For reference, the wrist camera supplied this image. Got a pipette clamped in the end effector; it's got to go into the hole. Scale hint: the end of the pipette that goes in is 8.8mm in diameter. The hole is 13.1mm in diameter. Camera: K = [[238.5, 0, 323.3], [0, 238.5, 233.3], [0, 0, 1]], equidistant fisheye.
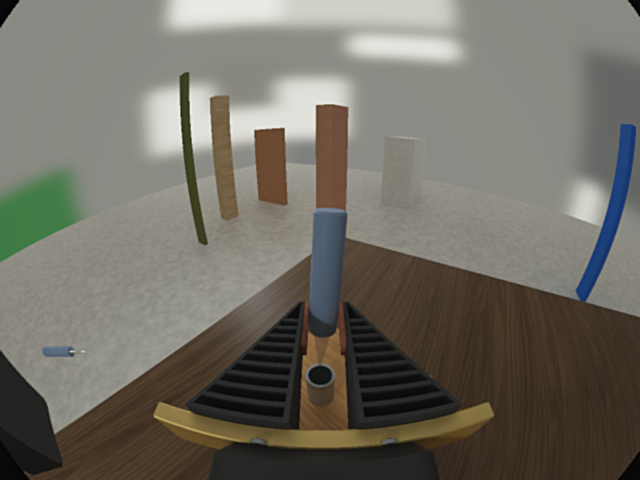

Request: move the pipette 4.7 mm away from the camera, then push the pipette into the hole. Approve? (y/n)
No. That move goes the wrong way. Swing the pipette's top 4 deg left and 11 deg towards the camera, pivoting on its leading end. Shift the pipette 4.7 mm towards the camera. Then slide it straight in.

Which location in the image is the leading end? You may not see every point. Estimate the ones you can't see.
(319, 364)

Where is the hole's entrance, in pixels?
(320, 375)

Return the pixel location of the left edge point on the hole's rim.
(308, 375)

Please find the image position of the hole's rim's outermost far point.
(320, 365)

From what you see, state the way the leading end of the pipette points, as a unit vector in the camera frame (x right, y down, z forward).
[-0.06, 0.97, 0.25]

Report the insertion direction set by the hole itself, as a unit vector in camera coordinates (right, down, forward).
[0.00, 0.91, 0.42]

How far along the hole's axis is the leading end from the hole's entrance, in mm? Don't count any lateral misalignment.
3.6 mm

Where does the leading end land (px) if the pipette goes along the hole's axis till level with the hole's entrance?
(319, 368)

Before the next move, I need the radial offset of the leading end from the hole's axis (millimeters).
4.7 mm
